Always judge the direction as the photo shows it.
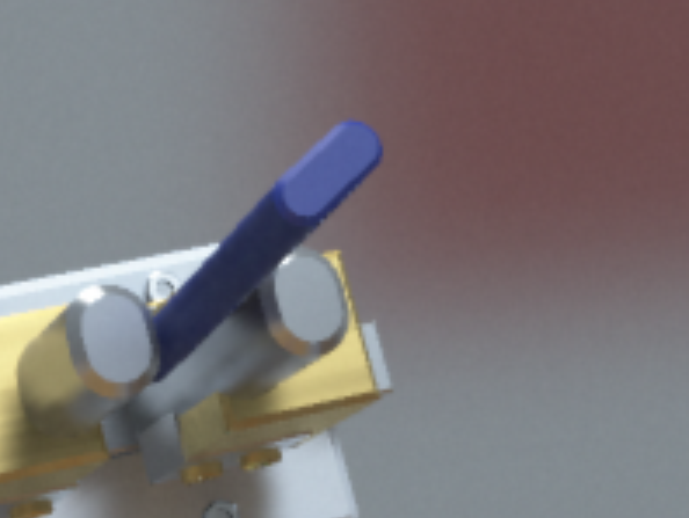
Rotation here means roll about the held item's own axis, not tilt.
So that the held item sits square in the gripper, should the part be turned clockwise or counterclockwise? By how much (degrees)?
Clockwise, 30 degrees
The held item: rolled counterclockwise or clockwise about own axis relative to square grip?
Counterclockwise
